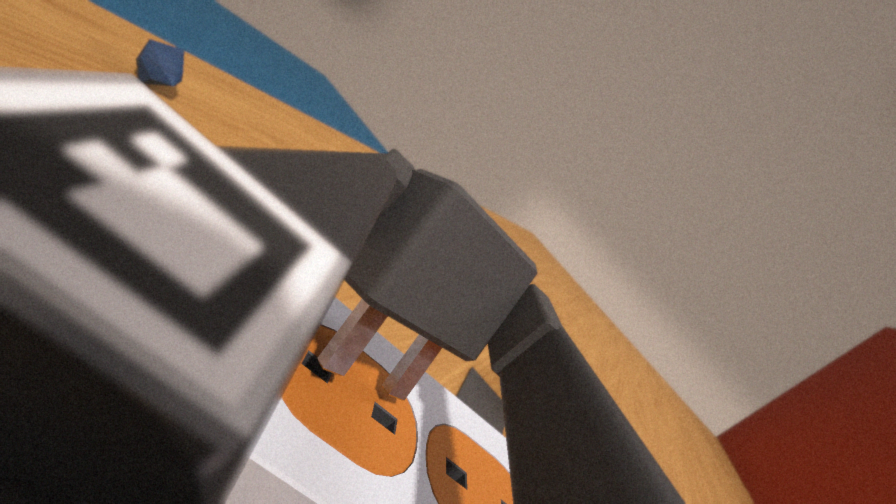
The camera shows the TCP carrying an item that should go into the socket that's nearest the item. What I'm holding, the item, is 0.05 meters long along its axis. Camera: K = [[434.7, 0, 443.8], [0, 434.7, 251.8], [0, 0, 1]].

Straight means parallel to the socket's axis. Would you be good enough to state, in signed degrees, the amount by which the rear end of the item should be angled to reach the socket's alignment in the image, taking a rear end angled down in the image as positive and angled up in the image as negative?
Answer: +12°
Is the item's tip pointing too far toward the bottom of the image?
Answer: Yes
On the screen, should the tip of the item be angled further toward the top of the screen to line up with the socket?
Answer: Yes
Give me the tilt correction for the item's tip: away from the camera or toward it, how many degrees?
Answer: Away from the camera, 17°
